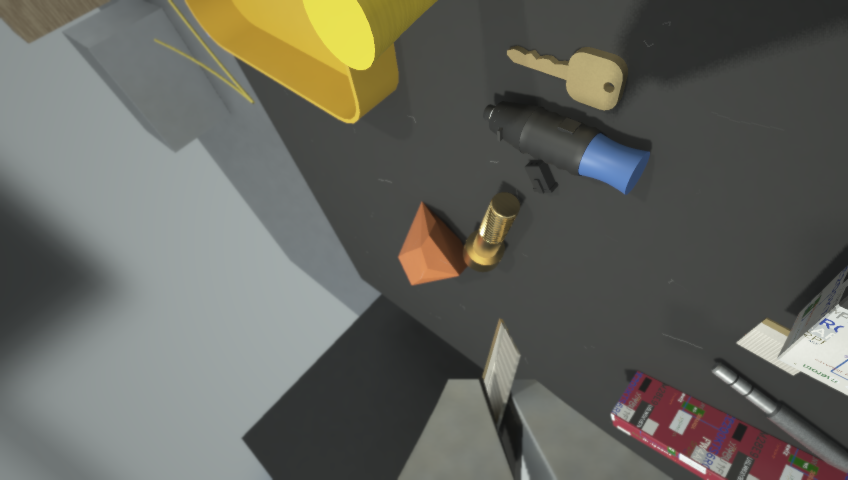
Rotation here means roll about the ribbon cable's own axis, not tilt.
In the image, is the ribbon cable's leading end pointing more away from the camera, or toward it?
Away
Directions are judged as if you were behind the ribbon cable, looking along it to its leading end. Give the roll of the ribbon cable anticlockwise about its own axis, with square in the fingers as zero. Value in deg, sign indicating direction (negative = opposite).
-16
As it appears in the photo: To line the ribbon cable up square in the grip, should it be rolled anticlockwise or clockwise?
Anticlockwise
